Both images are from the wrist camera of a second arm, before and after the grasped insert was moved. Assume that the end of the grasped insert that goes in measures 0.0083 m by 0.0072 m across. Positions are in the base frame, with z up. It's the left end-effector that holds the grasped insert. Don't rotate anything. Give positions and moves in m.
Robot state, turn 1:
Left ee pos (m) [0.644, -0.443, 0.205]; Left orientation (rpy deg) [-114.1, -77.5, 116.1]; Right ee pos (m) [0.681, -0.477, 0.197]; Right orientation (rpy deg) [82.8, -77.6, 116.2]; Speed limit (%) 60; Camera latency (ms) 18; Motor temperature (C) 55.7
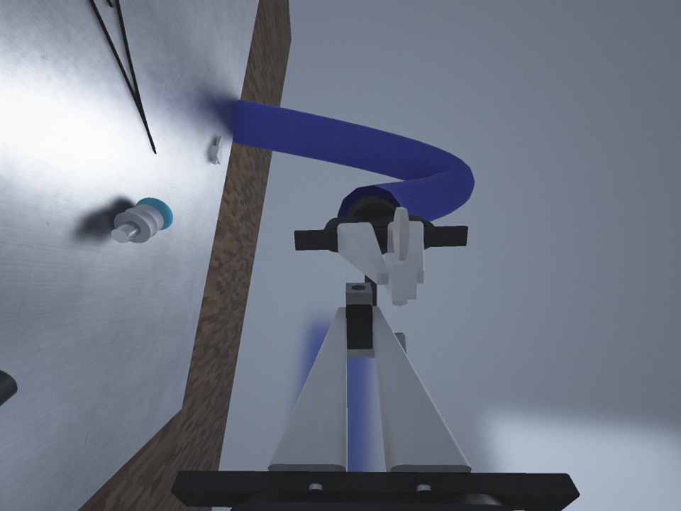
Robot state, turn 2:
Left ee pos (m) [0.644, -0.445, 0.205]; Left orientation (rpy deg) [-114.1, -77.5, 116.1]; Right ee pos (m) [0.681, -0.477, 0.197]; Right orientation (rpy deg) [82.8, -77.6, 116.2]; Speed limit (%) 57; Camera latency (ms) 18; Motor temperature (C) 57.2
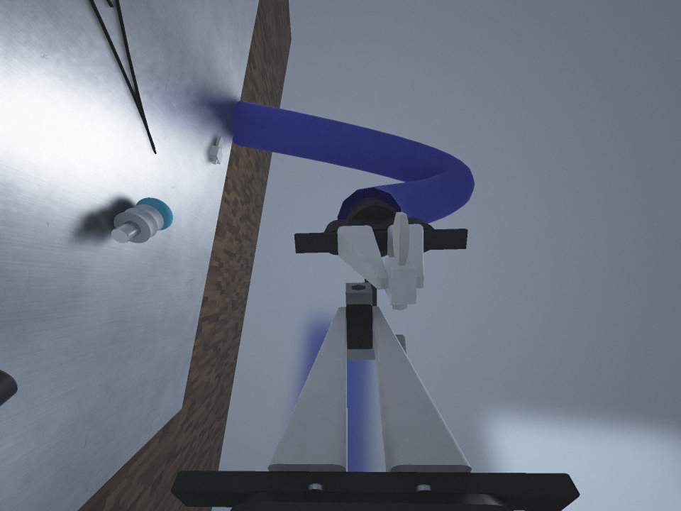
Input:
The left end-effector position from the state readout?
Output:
[0.644, -0.445, 0.205]
